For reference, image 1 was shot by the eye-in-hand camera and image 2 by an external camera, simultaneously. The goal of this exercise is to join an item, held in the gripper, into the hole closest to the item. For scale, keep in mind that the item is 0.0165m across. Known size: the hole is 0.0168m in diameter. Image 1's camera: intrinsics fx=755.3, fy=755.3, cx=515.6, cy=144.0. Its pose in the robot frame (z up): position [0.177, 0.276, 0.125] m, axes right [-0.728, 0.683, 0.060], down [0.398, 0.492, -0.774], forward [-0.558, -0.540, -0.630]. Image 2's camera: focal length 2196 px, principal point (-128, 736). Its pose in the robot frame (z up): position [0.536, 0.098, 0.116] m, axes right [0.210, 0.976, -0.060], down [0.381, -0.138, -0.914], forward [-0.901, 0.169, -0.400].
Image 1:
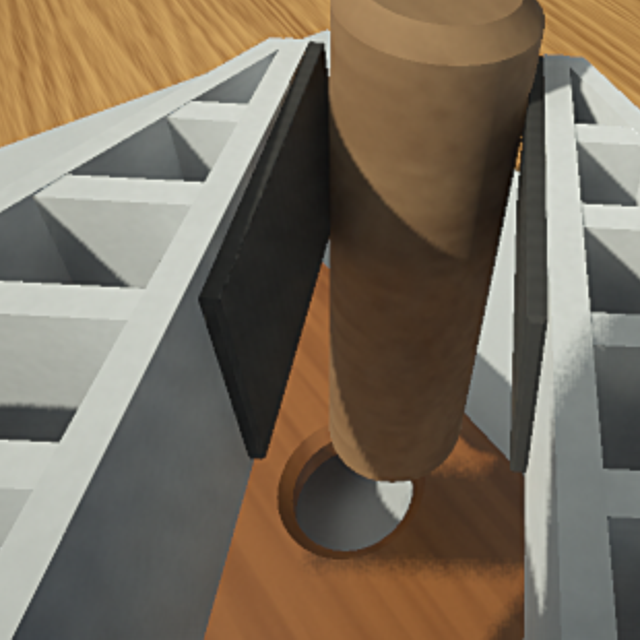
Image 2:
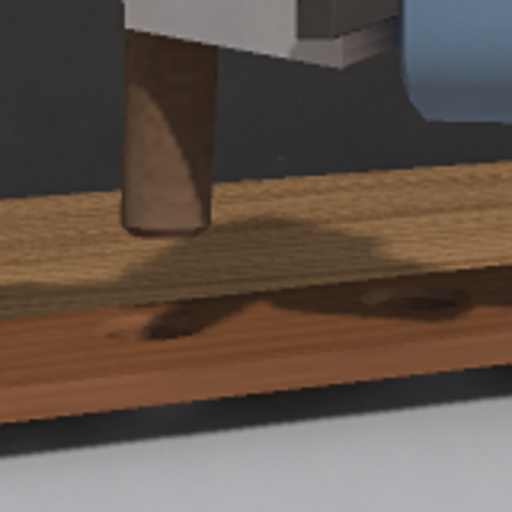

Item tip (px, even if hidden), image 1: (395, 426)
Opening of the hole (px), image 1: (352, 483)
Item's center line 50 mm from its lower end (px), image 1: (427, 121)
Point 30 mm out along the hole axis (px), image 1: (332, 355)
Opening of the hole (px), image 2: (148, 327)
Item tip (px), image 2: (164, 235)
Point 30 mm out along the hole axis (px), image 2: (147, 161)
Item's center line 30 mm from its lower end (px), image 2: (171, 64)
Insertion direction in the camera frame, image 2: [0.06, 0.91, 0.40]
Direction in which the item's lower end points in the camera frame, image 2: [0.01, 0.95, 0.33]
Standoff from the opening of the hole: 15.7 mm
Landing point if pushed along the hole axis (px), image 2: (165, 319)
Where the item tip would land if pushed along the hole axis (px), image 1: (400, 486)

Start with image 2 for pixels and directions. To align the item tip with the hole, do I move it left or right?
Left

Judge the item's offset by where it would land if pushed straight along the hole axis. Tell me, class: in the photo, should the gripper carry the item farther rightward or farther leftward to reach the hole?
It should carry it farther leftward.

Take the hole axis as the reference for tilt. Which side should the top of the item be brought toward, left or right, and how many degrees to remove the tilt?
Left, 2°

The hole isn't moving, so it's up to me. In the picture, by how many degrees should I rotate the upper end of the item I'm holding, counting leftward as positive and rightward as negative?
2°

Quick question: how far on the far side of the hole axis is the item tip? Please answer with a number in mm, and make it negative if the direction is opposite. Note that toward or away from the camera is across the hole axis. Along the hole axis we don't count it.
6.0

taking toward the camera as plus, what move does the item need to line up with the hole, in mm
+6.0 mm

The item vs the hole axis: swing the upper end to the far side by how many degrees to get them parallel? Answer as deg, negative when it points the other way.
-5

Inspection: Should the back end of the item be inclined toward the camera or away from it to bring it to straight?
The back end should be inclined 5° toward the camera.

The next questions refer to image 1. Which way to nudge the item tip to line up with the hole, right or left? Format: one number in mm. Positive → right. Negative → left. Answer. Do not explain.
-6.4

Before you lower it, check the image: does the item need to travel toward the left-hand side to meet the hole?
Yes
